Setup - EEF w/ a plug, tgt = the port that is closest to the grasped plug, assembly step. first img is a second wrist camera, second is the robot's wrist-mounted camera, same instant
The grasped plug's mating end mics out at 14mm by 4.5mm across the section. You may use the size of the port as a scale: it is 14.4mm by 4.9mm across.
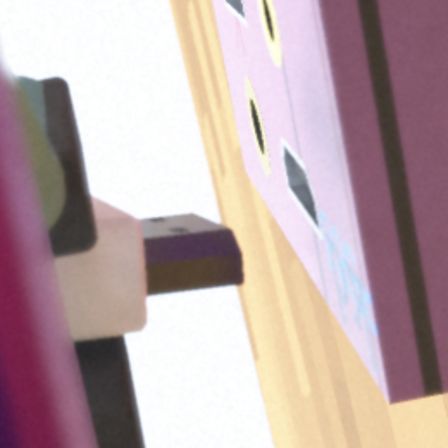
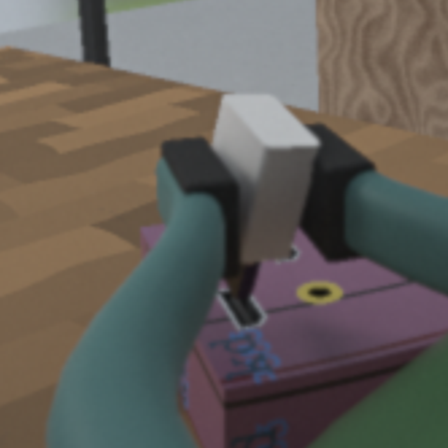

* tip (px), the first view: (215, 244)
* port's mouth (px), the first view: (299, 182)
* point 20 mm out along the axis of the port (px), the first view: (82, 228)
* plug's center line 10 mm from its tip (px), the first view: (106, 257)
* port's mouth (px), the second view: (242, 307)
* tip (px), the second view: (231, 274)
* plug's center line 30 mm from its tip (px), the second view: (269, 119)
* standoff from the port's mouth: 8.7 mm
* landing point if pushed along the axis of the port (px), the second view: (231, 318)
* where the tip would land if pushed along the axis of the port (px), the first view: (312, 224)
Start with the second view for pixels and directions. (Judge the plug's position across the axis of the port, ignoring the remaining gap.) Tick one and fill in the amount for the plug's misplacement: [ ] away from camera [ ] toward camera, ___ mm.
Toward camera, 4.1 mm
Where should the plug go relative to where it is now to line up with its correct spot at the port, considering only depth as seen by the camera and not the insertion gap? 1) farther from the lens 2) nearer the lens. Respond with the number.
1
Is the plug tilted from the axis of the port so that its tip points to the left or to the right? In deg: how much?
left, 13°
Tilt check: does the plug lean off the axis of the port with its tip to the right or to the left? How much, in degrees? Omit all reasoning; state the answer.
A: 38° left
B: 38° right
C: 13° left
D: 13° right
C
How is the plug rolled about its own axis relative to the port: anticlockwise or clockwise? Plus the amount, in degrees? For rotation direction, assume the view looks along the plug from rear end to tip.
anticlockwise, 7°
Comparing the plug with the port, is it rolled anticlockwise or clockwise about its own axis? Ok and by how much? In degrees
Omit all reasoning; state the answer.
anticlockwise, 7°
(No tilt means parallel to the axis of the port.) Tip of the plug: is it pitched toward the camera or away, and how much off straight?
Away, 9°
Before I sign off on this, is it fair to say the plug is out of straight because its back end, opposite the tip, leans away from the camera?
No
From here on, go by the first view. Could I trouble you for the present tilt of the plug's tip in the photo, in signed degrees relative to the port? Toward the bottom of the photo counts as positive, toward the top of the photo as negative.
+5°
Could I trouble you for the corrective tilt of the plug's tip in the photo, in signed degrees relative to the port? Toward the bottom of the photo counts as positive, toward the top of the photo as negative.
-5°
